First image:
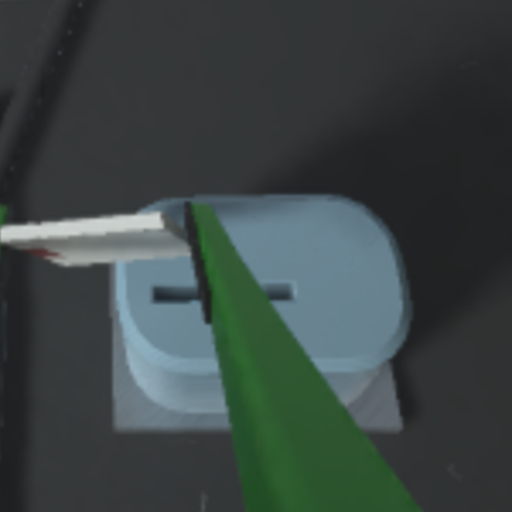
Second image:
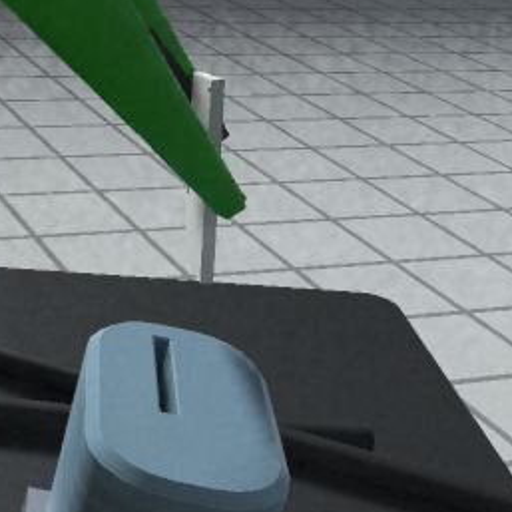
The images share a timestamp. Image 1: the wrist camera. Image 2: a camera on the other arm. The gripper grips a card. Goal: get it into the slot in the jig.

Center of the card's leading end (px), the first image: (133, 253)
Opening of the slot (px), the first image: (223, 292)
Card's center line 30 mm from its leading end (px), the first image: (82, 229)
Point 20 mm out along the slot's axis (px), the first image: (228, 257)
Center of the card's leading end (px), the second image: (197, 268)
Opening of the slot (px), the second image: (165, 372)
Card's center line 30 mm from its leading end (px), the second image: (207, 88)
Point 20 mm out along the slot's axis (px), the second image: (196, 260)
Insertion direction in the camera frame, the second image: [-0.19, 0.91, 0.37]
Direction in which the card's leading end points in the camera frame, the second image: [-0.03, 0.99, 0.17]
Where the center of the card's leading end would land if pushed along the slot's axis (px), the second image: (179, 333)
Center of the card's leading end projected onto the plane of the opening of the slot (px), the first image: (135, 275)
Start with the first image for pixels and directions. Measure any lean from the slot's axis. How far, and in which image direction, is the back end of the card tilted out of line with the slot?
11° to the left
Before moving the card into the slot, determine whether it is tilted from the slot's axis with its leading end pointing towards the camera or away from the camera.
Away
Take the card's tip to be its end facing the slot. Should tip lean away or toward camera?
toward
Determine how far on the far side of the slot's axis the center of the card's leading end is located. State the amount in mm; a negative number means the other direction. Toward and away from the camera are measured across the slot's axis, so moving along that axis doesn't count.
+1.9
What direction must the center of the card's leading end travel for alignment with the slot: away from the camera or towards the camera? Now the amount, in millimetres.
Towards, 1.9 mm
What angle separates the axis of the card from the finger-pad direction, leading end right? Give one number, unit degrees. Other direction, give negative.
+15
